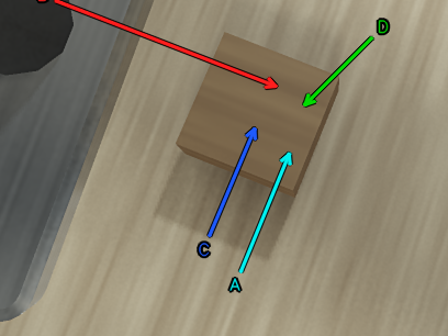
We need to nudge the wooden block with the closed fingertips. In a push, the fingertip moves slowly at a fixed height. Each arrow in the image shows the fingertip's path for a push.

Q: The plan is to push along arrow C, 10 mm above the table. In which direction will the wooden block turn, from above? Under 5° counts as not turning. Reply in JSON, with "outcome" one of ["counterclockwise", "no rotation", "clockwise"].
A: {"outcome": "no rotation"}
